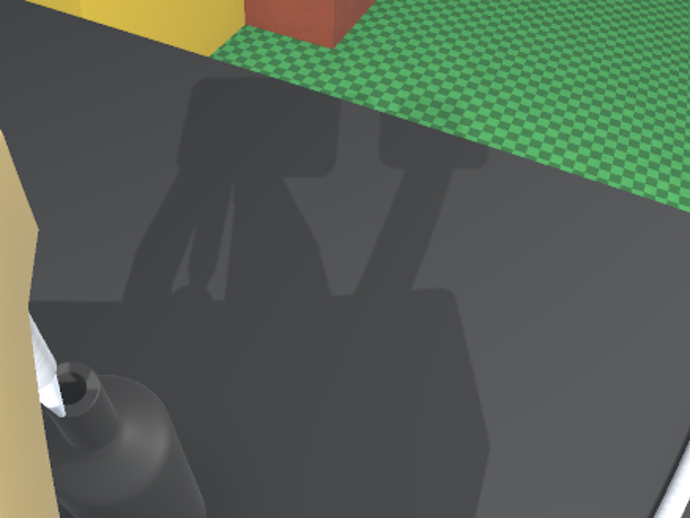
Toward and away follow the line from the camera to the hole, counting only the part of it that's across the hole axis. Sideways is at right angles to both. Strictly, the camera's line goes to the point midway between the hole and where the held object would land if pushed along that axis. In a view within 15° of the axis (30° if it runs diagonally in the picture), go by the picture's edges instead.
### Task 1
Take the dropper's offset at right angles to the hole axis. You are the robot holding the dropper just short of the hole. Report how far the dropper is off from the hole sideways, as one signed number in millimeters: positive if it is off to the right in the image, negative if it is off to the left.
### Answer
-5.2 mm
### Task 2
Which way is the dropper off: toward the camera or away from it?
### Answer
Toward the camera, 7.9 mm.
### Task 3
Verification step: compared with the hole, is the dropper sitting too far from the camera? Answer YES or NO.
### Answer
NO
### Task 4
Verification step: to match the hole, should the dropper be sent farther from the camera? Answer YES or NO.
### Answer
YES
